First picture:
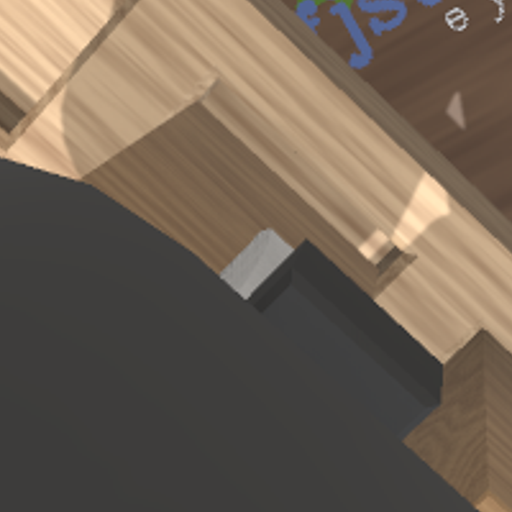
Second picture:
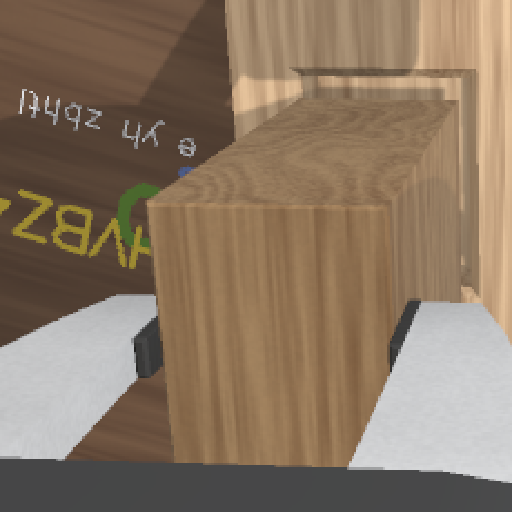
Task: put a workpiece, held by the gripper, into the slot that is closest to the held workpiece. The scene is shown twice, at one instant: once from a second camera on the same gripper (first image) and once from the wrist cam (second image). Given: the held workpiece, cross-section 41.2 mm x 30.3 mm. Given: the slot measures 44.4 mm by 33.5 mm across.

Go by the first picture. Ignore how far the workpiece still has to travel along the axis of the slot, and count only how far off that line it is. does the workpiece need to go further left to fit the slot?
no

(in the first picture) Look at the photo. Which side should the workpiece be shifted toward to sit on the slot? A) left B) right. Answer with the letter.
B

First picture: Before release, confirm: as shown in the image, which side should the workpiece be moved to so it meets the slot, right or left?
Right
